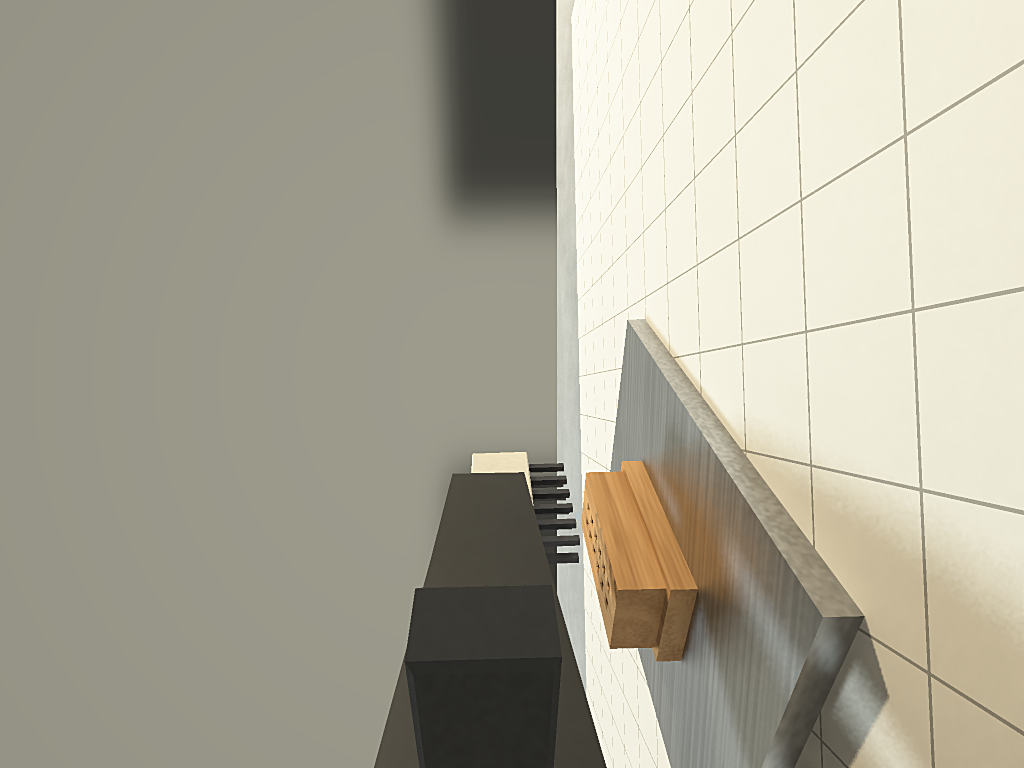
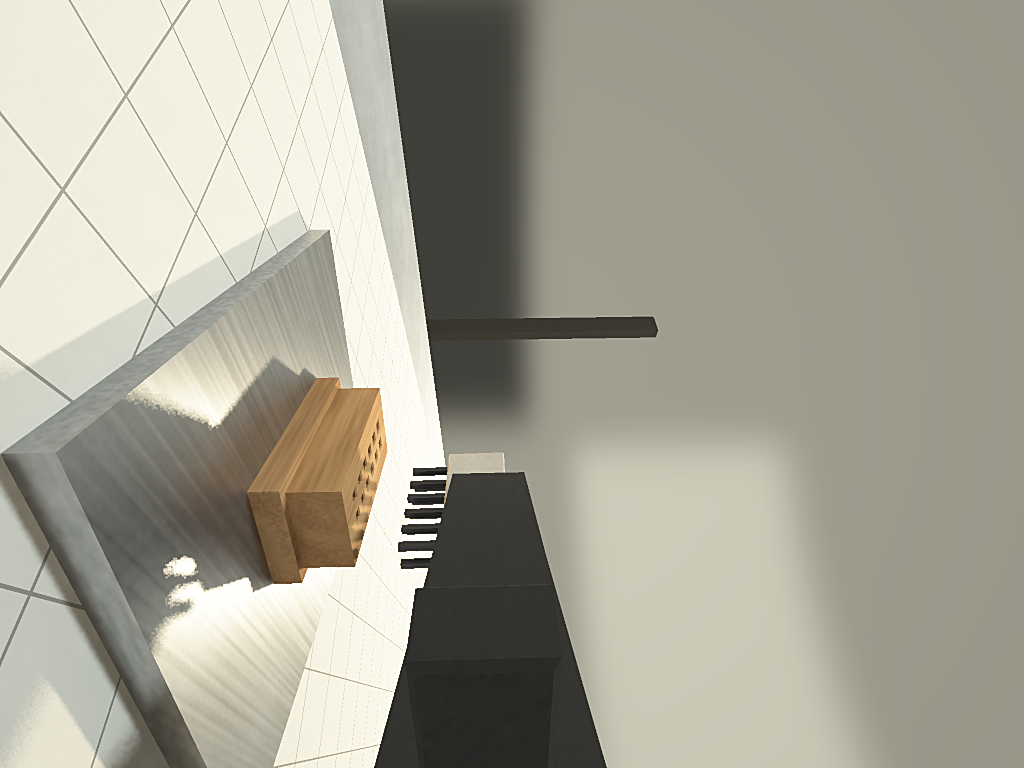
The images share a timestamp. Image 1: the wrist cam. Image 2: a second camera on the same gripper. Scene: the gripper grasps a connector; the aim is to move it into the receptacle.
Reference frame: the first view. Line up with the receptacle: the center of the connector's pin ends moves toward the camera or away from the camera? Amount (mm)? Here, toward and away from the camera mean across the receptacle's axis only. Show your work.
The first view: leading end at (570, 508), receptacle at (596, 551)
The second view: leading end at (407, 514), receptacle at (368, 467)
Let g be the gap along the axis, d the offset away from the first view's camera, and s the offset downward in the first view
s ≈ -10.2 mm
In the first view it looks 5.3 mm out along the axis: 0.98 g + 0.19 d + 0.01 s = 5.3
In the second view it looks 11.1 mm across the axis (down is positive): -0.99 d - 0.16 s = 11.1
Solving: g = 7.4 mm, d = -9.6 mm
Final answer: away, 9.6 mm
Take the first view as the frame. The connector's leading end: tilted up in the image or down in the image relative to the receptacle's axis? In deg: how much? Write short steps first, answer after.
Leading end at (570, 508)
10 mm back along its center line: (528, 510)
If it were straight, that would be at (528, 509)
The difference has a component of 0.6 px down in the image
At about 4.35 px/mm, that's 0.6 / 4.35 = 0.1 mm
Its back end leans asin(0.1 / 10) = 1° that way, so its leading end points up in the image
Final answer: up, 1°
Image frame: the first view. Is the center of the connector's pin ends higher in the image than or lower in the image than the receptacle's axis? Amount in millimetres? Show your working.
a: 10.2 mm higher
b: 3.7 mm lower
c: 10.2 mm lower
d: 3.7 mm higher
Leading end at (570, 508), receptacle at (596, 551)
Gap along the axis ≈ 7.3 mm
Pushed straight in, it lands at (601, 508)
Its miss has a component of 43.7 px up in the image
Scale that way ≈ 4.29 px/mm
Offset = 43.7 / 4.29 = 10.2 mm
Final answer: a
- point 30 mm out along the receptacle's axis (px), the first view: (476, 554)
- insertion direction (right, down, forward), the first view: [1.00, -0.02, 0.02]
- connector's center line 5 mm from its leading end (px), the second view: (428, 513)
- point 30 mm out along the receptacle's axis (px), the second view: (503, 464)
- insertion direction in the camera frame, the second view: [-1.00, 0.02, -0.02]
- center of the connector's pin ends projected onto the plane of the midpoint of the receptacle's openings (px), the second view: (376, 515)
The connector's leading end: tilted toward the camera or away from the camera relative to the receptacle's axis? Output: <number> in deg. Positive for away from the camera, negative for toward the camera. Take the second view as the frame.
1
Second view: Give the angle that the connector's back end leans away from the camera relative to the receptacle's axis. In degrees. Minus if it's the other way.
-1
